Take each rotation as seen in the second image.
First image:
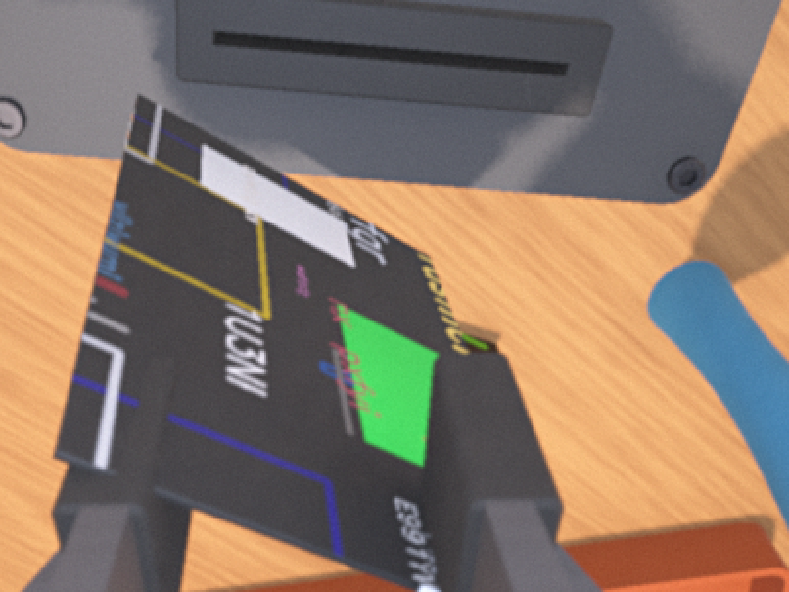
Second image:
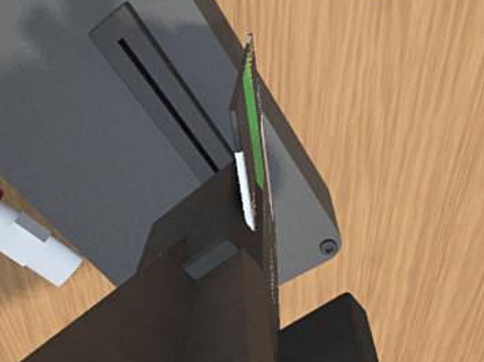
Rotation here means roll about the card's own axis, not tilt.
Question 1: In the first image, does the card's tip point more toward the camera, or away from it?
away

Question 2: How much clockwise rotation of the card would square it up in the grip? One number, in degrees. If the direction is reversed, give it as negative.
-31
